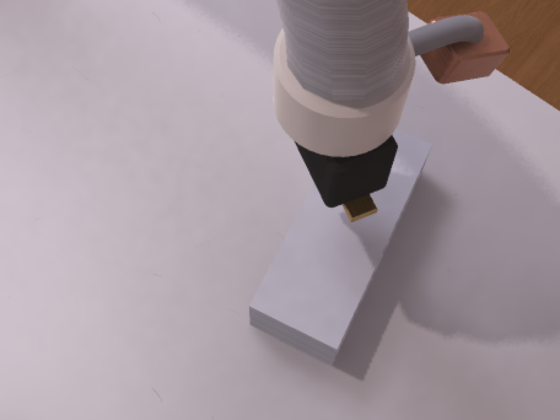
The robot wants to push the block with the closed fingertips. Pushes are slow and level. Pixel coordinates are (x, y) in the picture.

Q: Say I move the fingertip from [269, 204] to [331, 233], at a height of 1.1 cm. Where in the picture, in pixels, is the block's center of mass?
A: [342, 233]

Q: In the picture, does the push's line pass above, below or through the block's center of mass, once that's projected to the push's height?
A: Through it

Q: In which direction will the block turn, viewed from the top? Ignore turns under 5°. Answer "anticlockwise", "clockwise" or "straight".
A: straight
